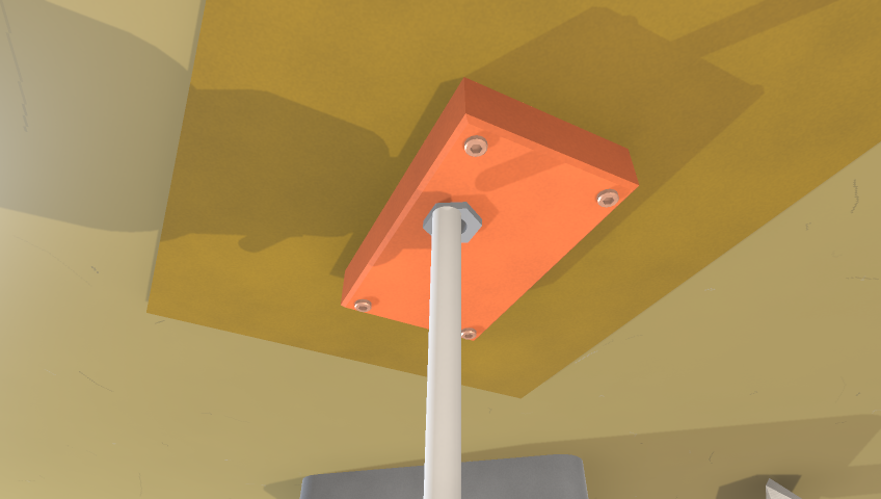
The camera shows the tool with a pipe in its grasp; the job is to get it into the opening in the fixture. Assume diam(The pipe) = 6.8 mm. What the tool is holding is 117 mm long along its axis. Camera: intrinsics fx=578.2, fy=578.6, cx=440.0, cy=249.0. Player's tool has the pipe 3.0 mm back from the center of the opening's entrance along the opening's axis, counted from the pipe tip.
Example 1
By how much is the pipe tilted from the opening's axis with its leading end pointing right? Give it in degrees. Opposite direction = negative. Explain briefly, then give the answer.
Leading end at (446, 214)
50 mm back along its center line: (443, 428)
If it were straight, that would be at (448, 416)
The difference has a component of 5.8 px left
At about 5.34 px/mm, that's 5.8 / 5.34 = 1.1 mm
Its tail end leans asin(1.1 / 50) = 1° that way, so its leading end points right
=> +1

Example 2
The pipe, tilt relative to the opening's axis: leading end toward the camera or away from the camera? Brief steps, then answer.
If it were straight, the pipe would be seen about 47° from end-on
It's seen about 55° from end-on
Its tail end leans 55 - 47 = 8° away from the camera, so its leading end points toward the camera
=> Toward

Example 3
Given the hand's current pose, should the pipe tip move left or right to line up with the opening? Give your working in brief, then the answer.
Leading end at (446, 214), opening at (452, 226)
Gap along the axis ≈ 3.0 mm
Pushed straight in, it lands at (446, 205)
Its miss has a component of 5.5 px left
Scale that way ≈ 4.07 px/mm
Offset = 5.5 / 4.07 = 1.4 mm
=> Right

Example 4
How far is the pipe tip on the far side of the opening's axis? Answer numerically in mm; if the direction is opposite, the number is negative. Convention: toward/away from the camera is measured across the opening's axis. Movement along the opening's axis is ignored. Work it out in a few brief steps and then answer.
Leading end at (446, 214), opening at (452, 226)
Gap along the axis ≈ 3.0 mm
Pushed straight in, it lands at (446, 205)
Its miss has a component of 21.5 px toward the camera
Scale that way ≈ 2.76 px/mm
Offset = 21.5 / 2.76 = 7.8 mm
=> -7.8
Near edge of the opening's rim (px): (452, 217)
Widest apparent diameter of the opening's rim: 29 px
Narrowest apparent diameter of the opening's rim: 19 px
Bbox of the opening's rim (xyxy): [438, 217, 466, 236]
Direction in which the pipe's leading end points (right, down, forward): [0.02, -0.85, 0.52]
